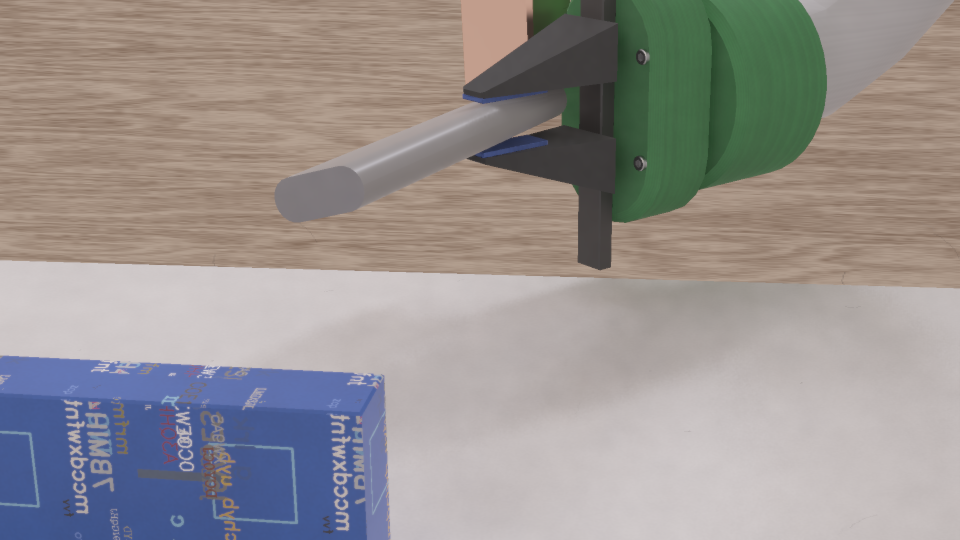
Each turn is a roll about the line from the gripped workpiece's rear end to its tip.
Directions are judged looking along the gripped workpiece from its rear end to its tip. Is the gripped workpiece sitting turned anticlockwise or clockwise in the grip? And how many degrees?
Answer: clockwise, 17°
